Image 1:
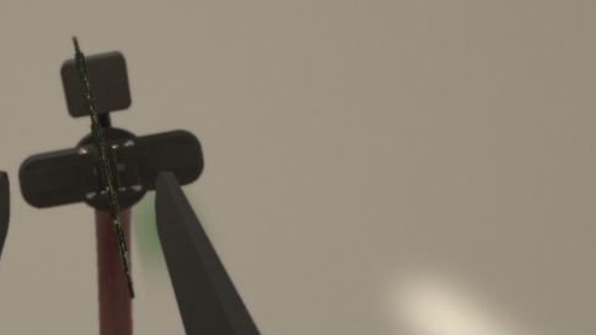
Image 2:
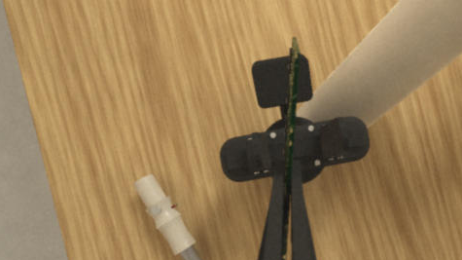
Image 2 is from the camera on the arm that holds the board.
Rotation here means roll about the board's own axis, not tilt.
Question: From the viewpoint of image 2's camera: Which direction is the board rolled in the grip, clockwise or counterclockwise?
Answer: clockwise

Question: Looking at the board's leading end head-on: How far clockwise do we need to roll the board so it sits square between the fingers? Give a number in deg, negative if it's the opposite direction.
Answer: 3.1

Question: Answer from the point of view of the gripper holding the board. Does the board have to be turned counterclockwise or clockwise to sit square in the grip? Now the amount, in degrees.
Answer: 3.1° counterclockwise

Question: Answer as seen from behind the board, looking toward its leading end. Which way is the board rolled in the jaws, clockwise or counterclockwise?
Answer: clockwise
